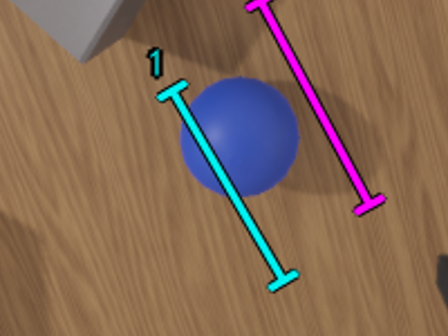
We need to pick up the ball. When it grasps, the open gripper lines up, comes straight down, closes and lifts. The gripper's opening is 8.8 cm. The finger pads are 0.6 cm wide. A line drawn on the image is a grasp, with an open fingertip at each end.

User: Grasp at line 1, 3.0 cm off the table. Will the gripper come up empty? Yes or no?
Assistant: Yes
